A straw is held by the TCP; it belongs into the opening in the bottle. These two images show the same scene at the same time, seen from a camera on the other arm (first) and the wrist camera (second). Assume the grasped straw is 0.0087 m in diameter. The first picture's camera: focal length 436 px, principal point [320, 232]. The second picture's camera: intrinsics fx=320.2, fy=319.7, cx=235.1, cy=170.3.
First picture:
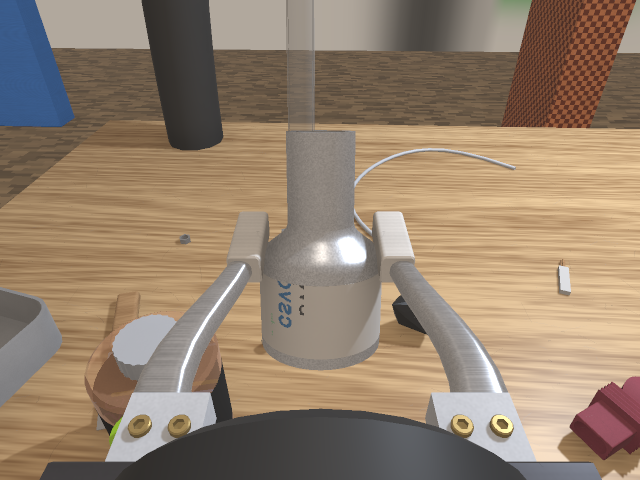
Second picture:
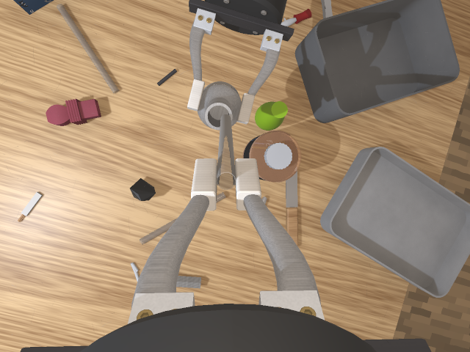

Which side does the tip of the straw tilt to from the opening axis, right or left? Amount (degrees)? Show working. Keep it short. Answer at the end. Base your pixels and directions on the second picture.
Tip at [225, 119]
50 mm back along its center line: [225, 134]
If it were straight, that would be at [225, 134]
The difference has a component of 0.0 px right
At about 1.45 px/mm, that's 0.0 / 1.45 = 0.0 mm
Its back end leans asin(0.0 / 50) = 0° that way
=> 0°
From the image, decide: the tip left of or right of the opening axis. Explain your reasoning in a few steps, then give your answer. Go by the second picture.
Tip at [225, 119], opening at [218, 116]
Gap along the axis ≈ 0.2 mm
Pushed straight in, it lands at [225, 119]
Its miss has a component of 7.2 px right
Scale that way ≈ 1.2 px/mm
Offset = 7.2 / 1.2 = 6.0 mm
=> Right
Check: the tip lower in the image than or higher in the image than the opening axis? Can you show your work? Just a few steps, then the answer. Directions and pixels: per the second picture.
Tip at [225, 119], opening at [218, 116]
Gap along the axis ≈ 0.2 mm
Pushed straight in, it lands at [225, 119]
Its miss has a component of 2.9 px down in the image
Scale that way ≈ 1.19 px/mm
Offset = 2.9 / 1.19 = 2.4 mm
=> Lower
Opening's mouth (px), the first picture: [320, 131]
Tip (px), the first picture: [301, 130]
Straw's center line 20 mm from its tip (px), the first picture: [300, 66]
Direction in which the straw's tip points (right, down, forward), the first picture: [0.00, 0.97, 0.26]
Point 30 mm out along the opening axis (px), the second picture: [217, 124]
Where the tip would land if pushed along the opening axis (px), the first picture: [301, 131]
